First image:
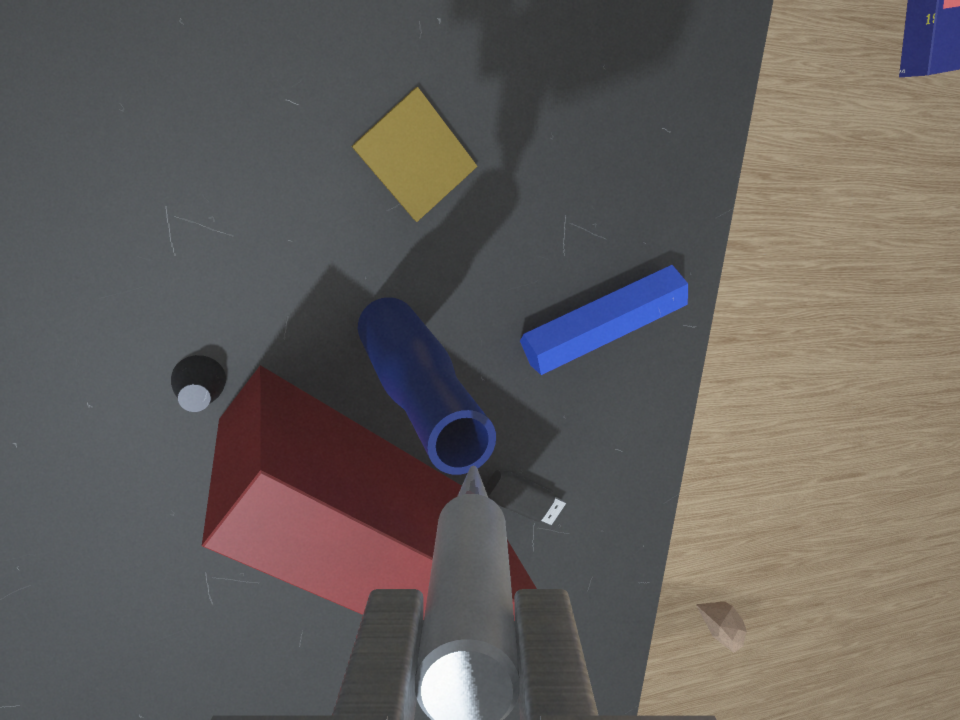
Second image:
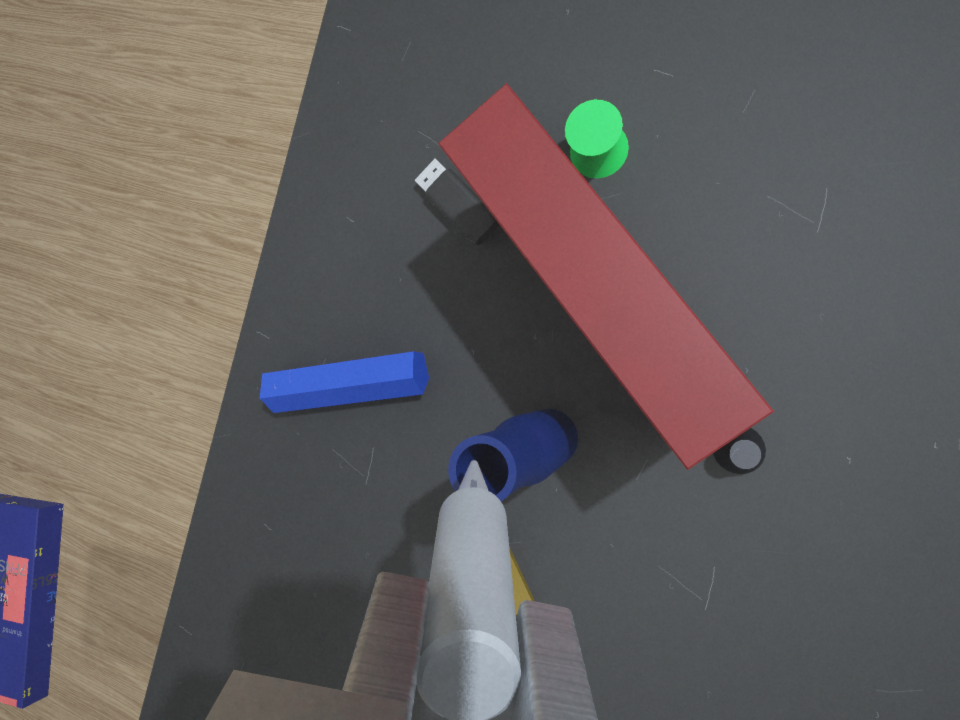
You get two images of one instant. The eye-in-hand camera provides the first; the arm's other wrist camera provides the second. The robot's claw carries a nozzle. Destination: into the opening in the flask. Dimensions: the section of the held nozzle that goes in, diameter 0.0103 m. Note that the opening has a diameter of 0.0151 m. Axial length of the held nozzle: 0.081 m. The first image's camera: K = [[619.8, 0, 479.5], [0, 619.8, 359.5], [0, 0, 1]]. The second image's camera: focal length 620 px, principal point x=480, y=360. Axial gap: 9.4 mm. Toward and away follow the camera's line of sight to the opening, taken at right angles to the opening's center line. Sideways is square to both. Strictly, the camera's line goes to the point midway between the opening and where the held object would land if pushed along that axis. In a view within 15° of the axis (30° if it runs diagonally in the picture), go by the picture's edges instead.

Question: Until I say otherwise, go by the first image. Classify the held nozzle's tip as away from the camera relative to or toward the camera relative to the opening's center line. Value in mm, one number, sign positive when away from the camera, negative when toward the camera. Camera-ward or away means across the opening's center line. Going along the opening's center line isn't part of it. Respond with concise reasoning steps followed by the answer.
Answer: The first image: tip at x=473, y=469, opening at x=462, y=442
The second image: tip at x=474, y=464, opening at x=481, y=470
Let g be the gap along the axis, d the offset away from the first image's camera, and s the offset to the right in the first image
s ≈ -1.3 mm
In the first image it looks 7.3 mm out along the axis: 0.54 g + 0.84 d + 0.01 s = 7.3
In the second image it looks -2.4 mm across the axis (down is positive): -0.98 d - 0.21 s = -2.4
Solving: g = 9.3 mm, d = 2.7 mm
Answer: 2.7
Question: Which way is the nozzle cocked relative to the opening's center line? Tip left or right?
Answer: Right
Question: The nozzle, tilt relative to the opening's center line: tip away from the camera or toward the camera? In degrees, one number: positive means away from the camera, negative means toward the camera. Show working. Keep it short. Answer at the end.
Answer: Tip at x=473, y=469
50 mm back along its center line: x=470, y=569
If it were straight, that would be at x=554, y=598
The difference has a component of 58.2 px toward the camera
At about 3.98 px/mm, that's 58.2 / 3.98 = 14.6 mm
Its tail end leans asin(14.6 / 50) = 17° that way, so its tip points away from the camera
Answer: 17
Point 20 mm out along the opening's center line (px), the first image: x=486, y=480
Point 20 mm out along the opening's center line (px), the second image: x=459, y=481
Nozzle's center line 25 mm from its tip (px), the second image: x=472, y=504
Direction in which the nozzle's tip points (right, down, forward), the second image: [0.00, -0.19, 0.98]
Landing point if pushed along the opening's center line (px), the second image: x=483, y=460
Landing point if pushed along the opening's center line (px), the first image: x=463, y=452
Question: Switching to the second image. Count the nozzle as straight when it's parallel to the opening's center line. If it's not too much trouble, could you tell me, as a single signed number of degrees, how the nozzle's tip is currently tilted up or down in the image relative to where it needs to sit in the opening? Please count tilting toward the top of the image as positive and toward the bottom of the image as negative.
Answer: +19°
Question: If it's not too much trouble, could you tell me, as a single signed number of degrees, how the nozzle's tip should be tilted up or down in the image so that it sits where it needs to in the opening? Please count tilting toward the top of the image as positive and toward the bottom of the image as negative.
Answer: -19°
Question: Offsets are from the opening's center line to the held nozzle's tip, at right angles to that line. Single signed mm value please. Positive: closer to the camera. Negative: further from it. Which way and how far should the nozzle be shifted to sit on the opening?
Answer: -1.8
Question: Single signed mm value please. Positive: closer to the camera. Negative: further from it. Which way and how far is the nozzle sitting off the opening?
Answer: 1.8
